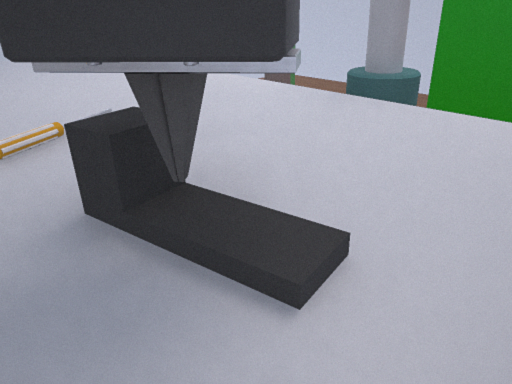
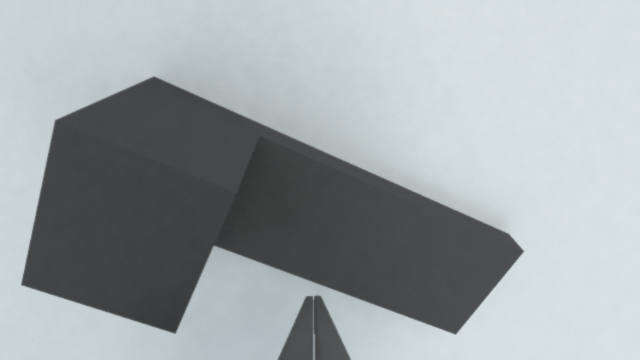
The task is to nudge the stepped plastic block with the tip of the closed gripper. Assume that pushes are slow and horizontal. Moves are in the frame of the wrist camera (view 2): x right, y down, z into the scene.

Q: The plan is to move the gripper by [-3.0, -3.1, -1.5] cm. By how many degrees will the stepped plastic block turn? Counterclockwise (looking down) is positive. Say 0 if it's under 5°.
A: 0

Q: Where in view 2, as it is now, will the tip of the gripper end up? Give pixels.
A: [194, 199]
